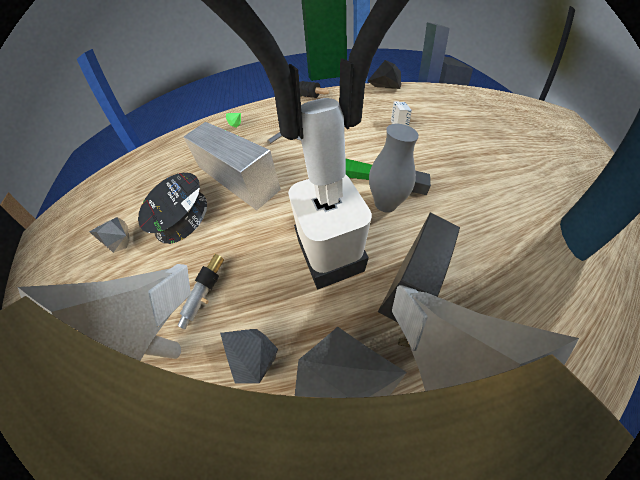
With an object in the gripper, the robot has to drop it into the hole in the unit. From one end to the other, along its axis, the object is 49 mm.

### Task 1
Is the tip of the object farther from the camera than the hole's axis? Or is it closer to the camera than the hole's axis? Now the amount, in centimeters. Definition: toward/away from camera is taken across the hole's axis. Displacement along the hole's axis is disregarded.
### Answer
farther, 0.08 cm

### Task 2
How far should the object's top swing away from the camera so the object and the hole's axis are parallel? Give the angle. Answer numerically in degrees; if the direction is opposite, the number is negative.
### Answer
0.9

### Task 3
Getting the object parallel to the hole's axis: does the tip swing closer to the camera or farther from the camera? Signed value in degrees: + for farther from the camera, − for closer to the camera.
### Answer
-0.9

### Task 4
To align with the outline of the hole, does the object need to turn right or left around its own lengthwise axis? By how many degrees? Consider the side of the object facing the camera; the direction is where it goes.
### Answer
left, 0.9°

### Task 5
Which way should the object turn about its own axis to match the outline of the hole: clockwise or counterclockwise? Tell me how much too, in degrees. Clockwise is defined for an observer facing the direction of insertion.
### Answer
clockwise, 0.9°

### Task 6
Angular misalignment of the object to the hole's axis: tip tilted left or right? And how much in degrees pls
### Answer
right, 2.5°

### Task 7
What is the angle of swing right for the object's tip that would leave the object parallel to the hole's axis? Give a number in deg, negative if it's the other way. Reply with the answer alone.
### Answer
-2.5
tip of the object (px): (329, 196)
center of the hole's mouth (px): (326, 200)
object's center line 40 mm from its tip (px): (321, 127)
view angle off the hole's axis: 40.5°
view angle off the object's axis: 40.8°
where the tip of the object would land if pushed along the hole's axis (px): (329, 199)
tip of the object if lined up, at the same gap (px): (326, 197)
